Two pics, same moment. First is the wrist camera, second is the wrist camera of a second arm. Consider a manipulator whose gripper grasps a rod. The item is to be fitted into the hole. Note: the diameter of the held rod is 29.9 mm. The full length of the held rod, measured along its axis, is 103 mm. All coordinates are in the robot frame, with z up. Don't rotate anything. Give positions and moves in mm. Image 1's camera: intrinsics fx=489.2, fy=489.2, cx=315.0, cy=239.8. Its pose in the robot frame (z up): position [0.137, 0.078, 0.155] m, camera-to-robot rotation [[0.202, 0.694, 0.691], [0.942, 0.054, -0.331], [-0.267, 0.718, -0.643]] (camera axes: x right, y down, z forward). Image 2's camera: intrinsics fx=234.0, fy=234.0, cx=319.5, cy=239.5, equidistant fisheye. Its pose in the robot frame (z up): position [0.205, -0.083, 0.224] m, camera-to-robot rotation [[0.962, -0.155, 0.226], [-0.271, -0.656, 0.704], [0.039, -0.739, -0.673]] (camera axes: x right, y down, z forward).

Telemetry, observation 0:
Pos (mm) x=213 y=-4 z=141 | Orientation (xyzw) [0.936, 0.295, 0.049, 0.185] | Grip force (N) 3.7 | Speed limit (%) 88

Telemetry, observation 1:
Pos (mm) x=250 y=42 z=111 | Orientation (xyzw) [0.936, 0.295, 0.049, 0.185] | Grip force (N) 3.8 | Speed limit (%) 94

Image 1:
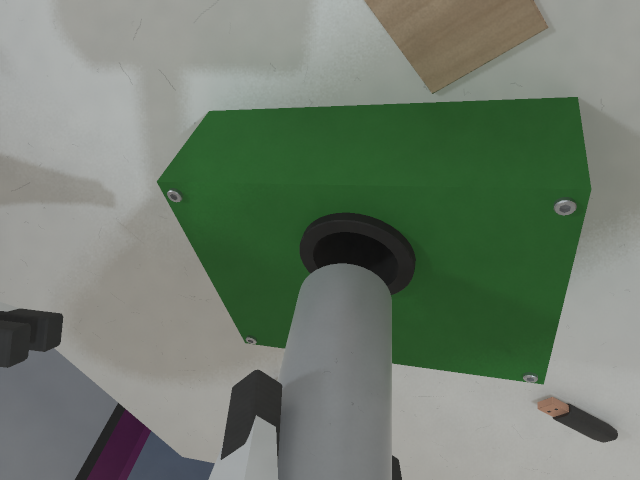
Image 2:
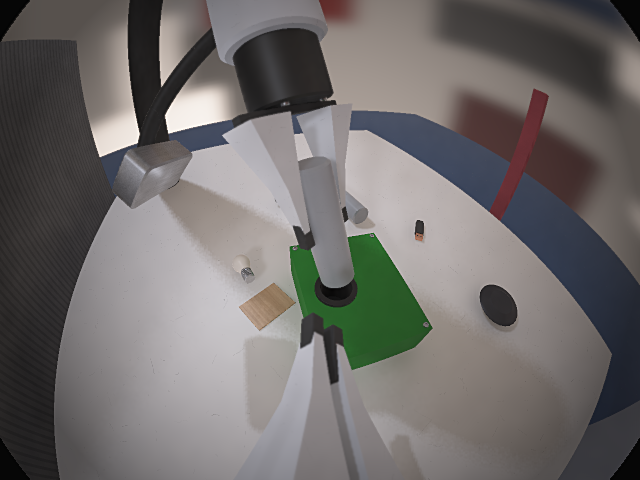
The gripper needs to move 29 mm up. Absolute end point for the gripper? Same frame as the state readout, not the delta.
x=250 y=42 z=140
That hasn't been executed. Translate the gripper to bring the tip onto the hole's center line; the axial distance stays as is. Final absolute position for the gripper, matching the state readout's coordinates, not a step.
x=250 y=42 z=111
